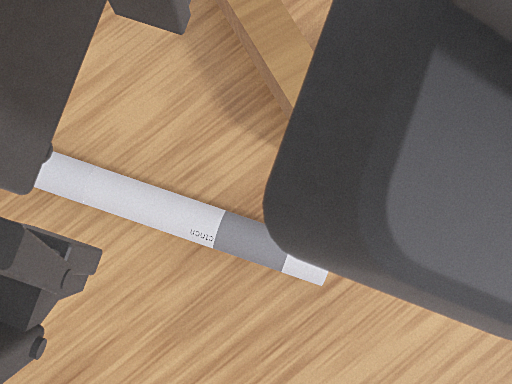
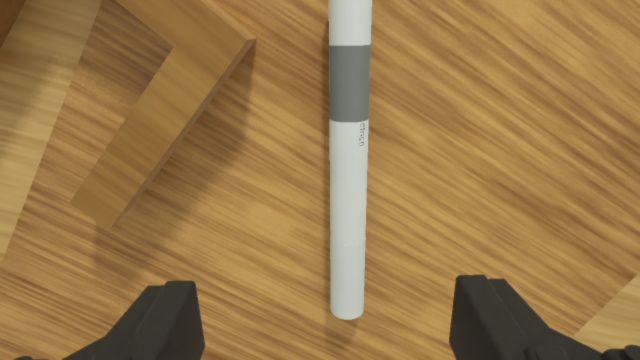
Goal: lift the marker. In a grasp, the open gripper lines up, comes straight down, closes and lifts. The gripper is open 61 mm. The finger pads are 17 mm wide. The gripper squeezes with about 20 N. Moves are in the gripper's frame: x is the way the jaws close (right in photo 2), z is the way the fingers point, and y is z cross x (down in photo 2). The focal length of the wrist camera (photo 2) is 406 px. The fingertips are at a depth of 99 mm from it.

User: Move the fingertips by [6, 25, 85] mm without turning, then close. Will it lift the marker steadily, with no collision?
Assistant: Yes
